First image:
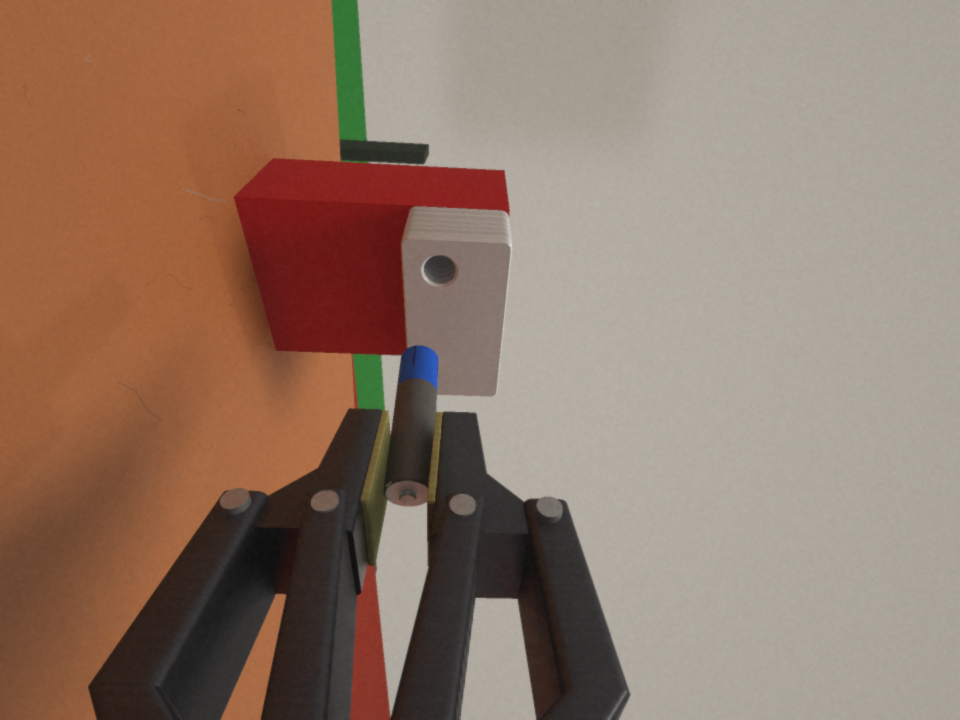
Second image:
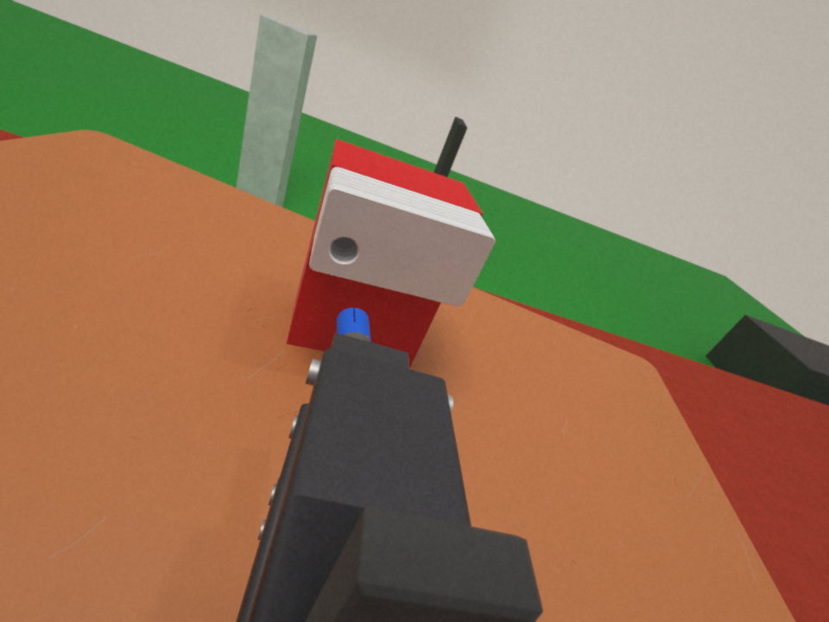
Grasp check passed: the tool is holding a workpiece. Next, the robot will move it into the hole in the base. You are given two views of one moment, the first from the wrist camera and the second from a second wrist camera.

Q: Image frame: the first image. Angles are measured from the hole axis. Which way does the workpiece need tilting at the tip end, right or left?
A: Right
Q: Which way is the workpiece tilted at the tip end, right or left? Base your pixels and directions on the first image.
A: Left
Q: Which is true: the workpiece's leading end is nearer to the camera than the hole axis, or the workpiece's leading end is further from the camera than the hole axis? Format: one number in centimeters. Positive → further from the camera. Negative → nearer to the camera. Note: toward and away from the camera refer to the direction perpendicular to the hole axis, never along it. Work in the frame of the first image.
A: 0.5
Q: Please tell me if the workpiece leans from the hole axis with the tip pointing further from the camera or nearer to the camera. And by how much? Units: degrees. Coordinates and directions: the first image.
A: 1° nearer
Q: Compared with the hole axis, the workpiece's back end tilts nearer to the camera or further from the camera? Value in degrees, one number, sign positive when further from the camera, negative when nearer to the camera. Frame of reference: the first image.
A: 1
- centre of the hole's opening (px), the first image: (439, 271)
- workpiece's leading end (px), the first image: (419, 358)
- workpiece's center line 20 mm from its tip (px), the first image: (415, 411)
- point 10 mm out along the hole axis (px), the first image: (437, 286)
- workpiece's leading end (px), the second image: (352, 320)
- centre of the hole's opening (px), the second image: (344, 250)
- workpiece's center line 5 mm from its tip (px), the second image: (353, 329)
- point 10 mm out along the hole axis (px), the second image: (343, 262)
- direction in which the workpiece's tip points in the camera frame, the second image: [-0.15, -0.55, 0.82]
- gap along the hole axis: 4.2 cm
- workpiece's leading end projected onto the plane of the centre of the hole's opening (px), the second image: (353, 260)
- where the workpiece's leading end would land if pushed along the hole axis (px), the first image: (430, 282)
